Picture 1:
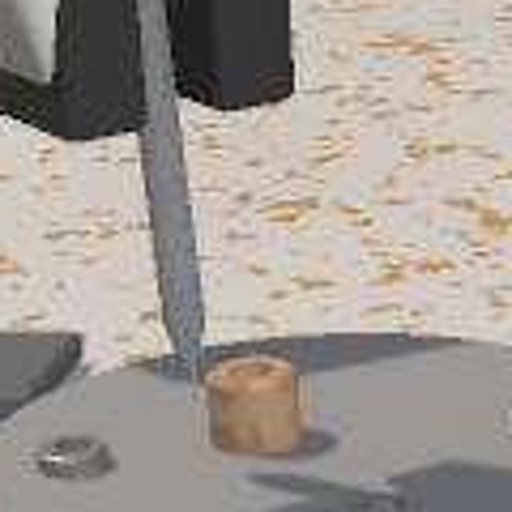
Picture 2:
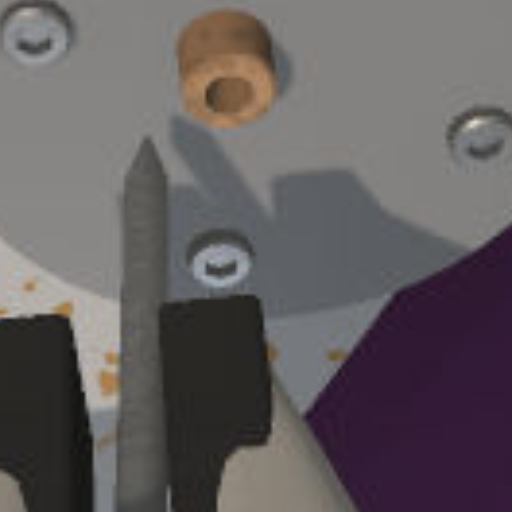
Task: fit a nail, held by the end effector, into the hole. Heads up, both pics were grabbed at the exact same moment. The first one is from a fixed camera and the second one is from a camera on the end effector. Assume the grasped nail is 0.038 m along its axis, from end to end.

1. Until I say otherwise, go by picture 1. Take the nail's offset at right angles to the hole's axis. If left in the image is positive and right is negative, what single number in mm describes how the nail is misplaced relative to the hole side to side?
+4 mm

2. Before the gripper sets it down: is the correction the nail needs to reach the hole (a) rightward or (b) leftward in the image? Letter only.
a

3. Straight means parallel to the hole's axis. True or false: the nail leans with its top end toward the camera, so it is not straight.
True

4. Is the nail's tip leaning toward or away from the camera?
It's leaning away from the camera.

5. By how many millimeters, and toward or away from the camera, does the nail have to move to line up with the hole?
5 mm away from the camera.

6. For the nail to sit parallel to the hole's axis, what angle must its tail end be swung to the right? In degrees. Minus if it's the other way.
3

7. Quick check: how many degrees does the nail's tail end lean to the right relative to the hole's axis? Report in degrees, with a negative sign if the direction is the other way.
-3

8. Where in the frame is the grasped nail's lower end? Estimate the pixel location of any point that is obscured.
(192, 381)

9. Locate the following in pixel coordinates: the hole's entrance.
(251, 370)

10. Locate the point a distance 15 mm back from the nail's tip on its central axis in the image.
(166, 187)

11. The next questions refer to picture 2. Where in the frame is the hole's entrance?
(229, 94)

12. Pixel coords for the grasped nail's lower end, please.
(147, 138)

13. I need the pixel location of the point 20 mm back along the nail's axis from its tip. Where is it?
(144, 343)

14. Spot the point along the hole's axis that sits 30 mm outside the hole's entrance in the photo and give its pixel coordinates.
(268, 411)

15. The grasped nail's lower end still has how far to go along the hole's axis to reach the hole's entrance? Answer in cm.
0.1 cm

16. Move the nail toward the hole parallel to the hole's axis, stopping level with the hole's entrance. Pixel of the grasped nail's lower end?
(146, 128)

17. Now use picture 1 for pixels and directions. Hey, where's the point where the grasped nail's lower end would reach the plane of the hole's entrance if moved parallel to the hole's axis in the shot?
(193, 396)

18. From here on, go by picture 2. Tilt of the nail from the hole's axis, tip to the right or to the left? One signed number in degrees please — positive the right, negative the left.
3

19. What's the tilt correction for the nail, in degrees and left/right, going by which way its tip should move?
3° left
